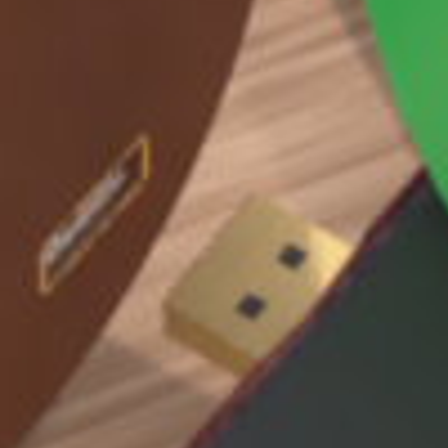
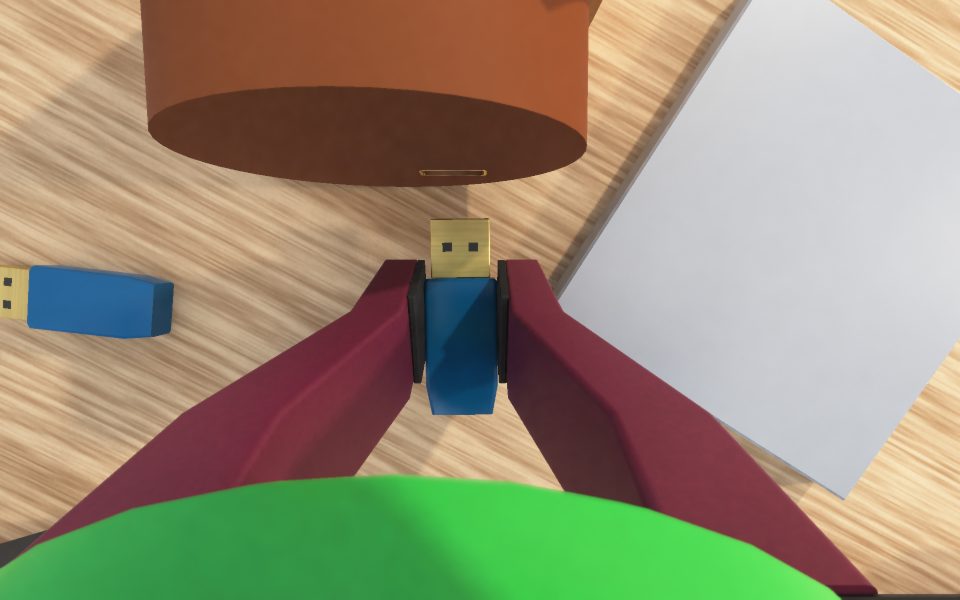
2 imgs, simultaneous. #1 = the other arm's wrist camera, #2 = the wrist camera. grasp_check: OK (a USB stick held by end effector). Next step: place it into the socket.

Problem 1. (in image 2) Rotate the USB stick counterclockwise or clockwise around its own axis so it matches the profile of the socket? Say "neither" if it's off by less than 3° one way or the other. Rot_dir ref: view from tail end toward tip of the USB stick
neither
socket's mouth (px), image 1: (93, 214)
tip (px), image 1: (207, 261)
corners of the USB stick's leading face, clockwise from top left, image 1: (253, 189), (253, 223), (160, 334), (160, 301)
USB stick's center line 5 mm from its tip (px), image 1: (263, 294)
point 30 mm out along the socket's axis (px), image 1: (431, 411)
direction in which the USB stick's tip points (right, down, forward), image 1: [-0.82, -0.50, 0.26]
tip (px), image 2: (460, 219)
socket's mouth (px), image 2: (453, 172)
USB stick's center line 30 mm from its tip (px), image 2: (462, 363)
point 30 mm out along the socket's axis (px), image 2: (454, 319)
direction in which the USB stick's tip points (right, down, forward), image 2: [-0.01, -1.00, -0.09]
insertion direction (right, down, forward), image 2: [0.00, -1.00, -0.08]
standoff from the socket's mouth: 9.3 mm
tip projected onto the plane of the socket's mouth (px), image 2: (459, 172)
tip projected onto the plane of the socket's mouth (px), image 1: (104, 202)
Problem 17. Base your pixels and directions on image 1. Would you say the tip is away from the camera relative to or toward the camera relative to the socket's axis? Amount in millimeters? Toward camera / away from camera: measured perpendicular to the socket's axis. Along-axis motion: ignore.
away, 0.7 mm
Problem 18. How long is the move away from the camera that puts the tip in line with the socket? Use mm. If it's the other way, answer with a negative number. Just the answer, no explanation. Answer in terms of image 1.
-0.7
